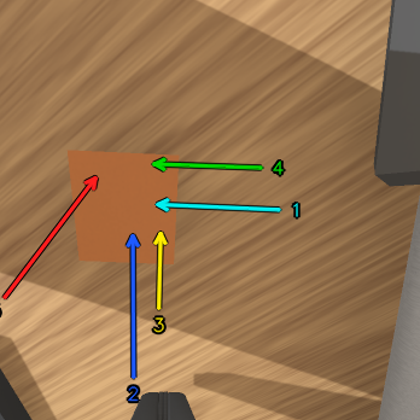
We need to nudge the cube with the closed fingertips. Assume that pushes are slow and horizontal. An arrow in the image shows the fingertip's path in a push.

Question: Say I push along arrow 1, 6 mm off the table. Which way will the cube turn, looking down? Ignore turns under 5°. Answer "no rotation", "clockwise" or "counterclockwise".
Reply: no rotation
